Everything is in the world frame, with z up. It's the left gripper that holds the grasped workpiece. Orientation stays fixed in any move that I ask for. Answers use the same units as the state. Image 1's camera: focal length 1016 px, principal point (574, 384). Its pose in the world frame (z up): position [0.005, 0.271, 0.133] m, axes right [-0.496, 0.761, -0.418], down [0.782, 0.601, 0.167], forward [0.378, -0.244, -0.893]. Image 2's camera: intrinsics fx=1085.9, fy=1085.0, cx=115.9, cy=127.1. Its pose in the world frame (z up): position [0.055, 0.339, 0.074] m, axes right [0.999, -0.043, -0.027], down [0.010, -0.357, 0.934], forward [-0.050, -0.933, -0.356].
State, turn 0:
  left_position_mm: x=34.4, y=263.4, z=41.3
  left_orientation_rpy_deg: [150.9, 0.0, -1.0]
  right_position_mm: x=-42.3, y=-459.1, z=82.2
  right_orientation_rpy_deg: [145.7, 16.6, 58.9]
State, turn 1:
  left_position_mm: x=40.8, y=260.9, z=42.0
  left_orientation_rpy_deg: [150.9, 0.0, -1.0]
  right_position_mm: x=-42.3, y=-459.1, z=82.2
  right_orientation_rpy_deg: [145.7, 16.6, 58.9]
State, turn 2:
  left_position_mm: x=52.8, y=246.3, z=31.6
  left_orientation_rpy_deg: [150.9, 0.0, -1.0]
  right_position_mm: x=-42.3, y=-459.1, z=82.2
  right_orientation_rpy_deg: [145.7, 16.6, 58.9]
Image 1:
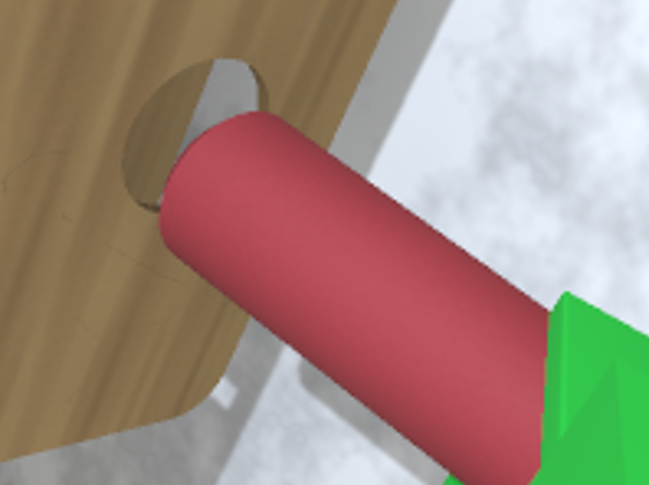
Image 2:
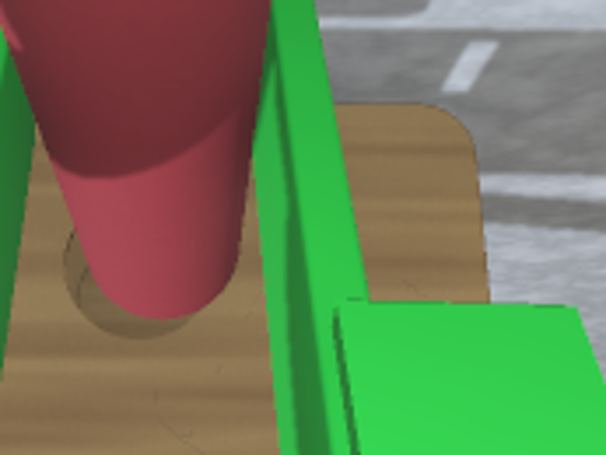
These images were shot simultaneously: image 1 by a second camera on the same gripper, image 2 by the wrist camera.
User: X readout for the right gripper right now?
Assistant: -42.3 mm
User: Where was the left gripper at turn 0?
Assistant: x=34.4, y=263.4, z=41.3
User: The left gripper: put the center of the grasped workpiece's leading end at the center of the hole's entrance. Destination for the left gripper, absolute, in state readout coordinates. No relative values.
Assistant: x=49.5, y=242.5, z=33.0
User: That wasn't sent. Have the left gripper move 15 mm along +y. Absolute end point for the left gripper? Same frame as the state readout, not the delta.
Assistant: x=52.8, y=261.3, z=31.6
